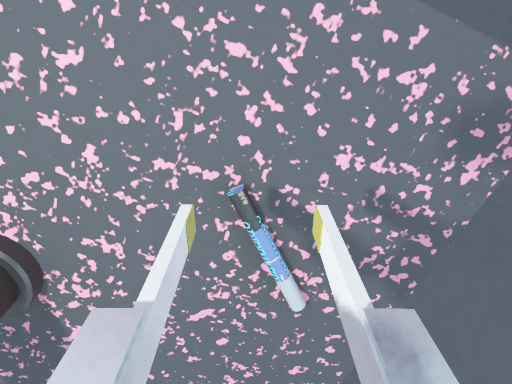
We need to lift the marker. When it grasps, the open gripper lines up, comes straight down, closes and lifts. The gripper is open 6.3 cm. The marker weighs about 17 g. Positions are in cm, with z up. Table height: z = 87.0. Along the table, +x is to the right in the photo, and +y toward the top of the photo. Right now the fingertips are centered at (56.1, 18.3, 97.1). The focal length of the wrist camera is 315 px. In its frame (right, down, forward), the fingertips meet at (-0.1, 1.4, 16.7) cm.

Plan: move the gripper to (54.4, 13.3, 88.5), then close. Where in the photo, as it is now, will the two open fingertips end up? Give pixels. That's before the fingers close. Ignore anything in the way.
(196, 219) and (270, 219)

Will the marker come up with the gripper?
No
